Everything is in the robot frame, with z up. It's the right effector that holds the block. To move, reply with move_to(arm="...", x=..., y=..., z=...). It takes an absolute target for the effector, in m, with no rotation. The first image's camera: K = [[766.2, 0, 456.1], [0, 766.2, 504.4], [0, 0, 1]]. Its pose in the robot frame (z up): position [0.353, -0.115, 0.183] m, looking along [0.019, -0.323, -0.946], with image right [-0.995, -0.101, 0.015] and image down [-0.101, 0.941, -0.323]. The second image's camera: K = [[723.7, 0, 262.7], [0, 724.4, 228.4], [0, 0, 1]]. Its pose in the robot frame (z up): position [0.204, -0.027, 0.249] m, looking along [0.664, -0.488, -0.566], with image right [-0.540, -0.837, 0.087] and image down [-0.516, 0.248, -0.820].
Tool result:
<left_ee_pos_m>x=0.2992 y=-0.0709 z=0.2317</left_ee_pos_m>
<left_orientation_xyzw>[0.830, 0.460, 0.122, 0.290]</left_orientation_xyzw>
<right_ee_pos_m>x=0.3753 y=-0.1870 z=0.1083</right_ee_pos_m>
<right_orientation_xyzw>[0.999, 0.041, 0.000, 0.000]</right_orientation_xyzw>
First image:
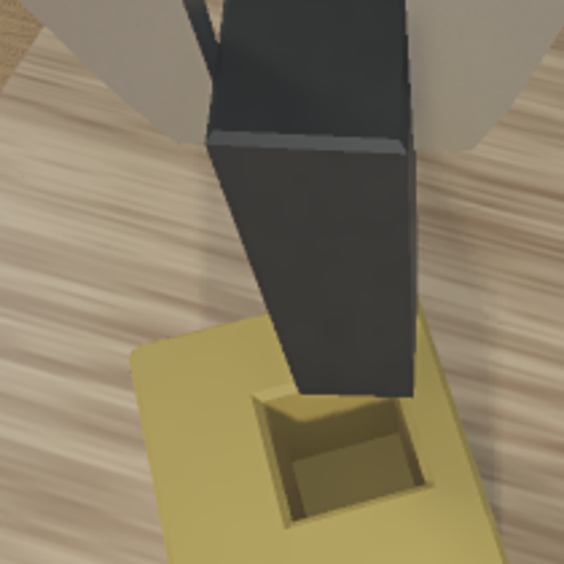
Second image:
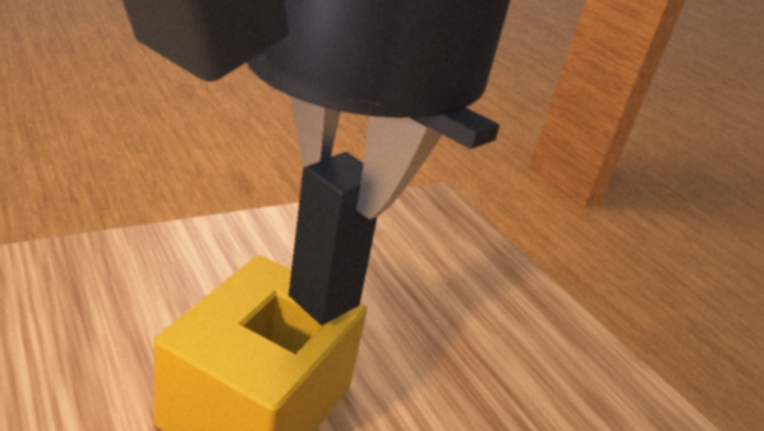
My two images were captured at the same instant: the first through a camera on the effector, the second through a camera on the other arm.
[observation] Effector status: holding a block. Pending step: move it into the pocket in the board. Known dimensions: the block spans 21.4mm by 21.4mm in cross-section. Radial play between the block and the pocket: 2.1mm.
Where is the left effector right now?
x=0.2992 y=-0.0709 z=0.2317
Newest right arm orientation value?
[0.999, 0.041, 0.000, 0.000]
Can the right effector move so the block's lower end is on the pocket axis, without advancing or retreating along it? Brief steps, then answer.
Now at x=0.3753 y=-0.1870 z=0.1083
Move by x=0.0014 y=0.0178 z=0.0000
x: 0.3753 + 0.0014 = 0.3767
y: -0.1870 + 0.0178 = -0.1692
z: 0.1083 + 0.0000 = 0.1083
Answer: move_to(arm="right", x=0.3767, y=-0.1692, z=0.1083)
